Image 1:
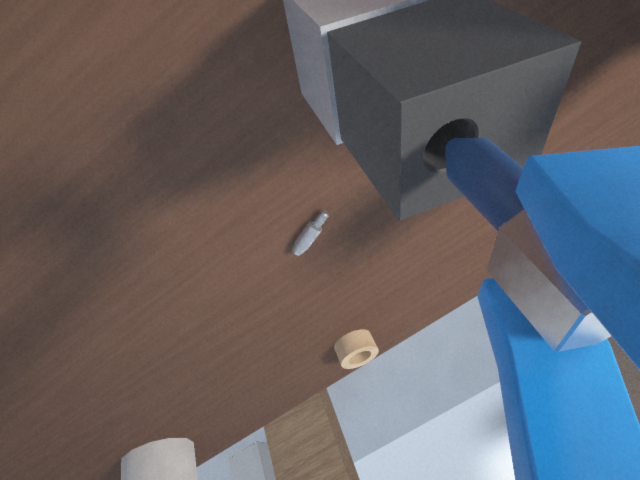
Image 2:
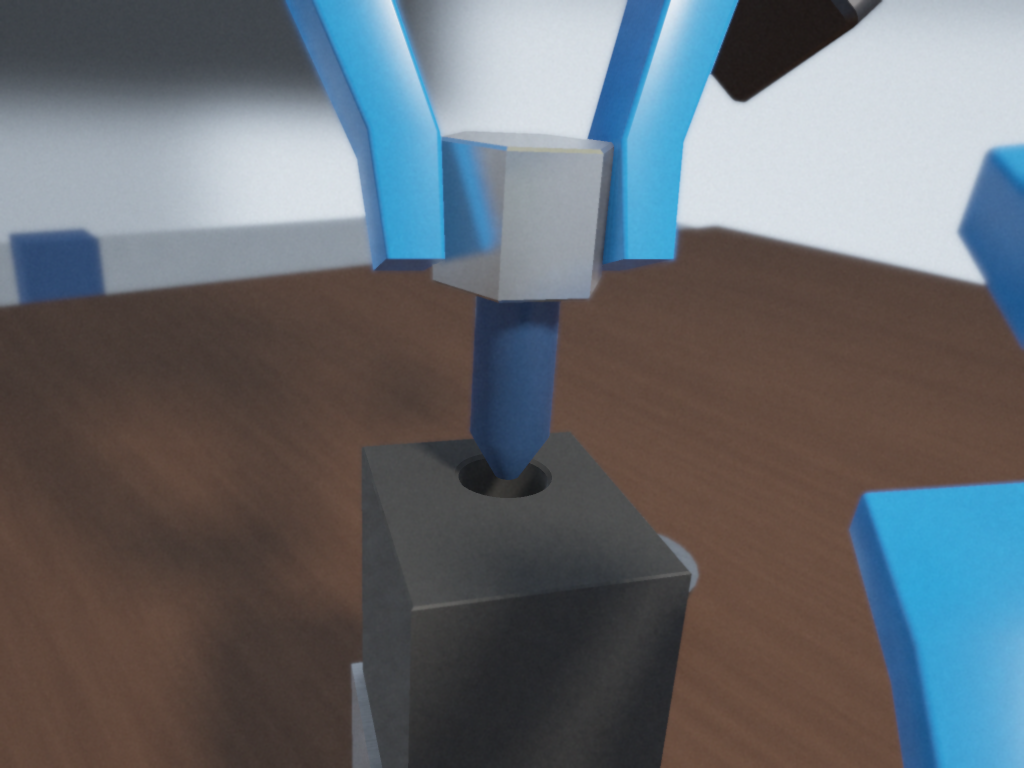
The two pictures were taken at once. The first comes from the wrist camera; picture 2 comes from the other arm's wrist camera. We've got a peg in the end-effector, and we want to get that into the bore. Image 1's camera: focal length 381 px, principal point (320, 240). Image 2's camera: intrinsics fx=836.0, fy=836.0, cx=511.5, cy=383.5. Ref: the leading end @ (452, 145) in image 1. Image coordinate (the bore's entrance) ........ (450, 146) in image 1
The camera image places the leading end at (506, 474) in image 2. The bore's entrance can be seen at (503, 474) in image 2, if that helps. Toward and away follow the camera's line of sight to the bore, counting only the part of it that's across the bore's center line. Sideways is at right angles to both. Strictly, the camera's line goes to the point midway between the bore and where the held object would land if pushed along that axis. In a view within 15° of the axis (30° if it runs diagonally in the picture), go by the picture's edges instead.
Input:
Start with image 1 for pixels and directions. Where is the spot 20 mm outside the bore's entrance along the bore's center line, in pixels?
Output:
(500, 193)
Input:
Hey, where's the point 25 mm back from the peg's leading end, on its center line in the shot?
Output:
(517, 206)
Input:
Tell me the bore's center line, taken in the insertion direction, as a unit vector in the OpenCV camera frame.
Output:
[-0.33, -0.68, 0.65]
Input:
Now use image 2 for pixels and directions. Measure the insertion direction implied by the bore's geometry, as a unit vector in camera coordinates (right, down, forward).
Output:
[-0.06, 0.93, 0.36]
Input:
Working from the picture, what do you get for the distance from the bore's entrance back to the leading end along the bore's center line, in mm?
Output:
0.2 mm
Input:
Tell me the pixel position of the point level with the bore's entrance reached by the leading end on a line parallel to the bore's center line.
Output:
(506, 474)
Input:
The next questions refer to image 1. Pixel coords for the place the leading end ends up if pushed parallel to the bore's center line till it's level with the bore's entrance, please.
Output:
(452, 144)
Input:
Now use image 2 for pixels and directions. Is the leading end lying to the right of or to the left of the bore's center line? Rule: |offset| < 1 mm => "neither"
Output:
neither
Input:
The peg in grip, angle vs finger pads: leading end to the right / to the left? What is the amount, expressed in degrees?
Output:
0.0°
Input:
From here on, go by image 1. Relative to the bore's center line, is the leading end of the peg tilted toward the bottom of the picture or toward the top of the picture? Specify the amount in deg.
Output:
0.0°
